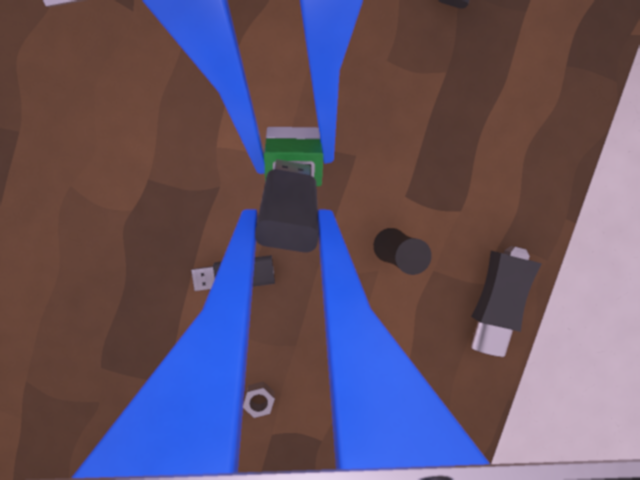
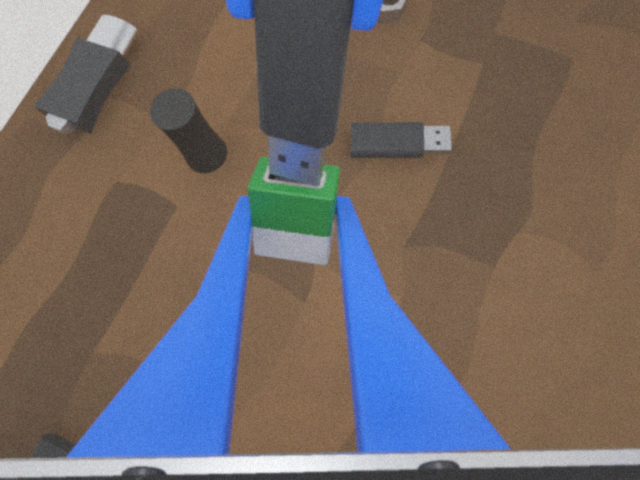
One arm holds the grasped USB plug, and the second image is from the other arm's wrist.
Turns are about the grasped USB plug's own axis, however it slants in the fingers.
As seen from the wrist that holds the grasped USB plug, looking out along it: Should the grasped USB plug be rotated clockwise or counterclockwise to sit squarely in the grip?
Counterclockwise

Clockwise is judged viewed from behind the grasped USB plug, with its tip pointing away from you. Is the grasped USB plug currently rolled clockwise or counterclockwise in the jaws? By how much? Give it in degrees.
Clockwise, 9.2°

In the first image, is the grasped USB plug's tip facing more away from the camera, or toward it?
Away

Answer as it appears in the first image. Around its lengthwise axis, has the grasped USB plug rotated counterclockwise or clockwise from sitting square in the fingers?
Clockwise

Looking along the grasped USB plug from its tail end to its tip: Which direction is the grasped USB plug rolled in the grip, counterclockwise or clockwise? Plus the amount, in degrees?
Clockwise, 9.2°

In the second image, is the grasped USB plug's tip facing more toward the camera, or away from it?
Away
